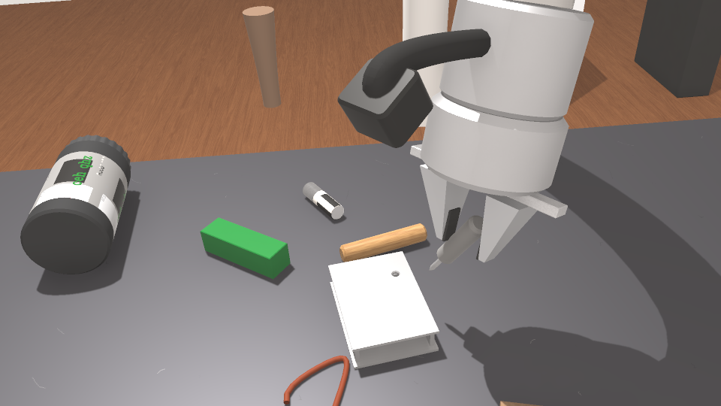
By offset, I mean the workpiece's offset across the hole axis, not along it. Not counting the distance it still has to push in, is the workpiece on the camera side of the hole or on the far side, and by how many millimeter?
On the camera side, 17.7 mm.

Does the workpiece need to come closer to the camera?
No.

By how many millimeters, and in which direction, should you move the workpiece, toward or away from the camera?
17.7 mm away from the camera

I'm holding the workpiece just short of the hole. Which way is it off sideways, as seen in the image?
Right.

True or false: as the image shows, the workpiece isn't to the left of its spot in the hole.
True

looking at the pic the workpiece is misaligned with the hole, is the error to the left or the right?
to the right

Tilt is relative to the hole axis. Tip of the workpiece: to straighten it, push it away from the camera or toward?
Toward

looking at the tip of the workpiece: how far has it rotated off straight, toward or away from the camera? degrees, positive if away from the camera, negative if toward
+25°

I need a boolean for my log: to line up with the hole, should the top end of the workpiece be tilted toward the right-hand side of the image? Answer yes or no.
no

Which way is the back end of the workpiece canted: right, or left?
It's canted right.
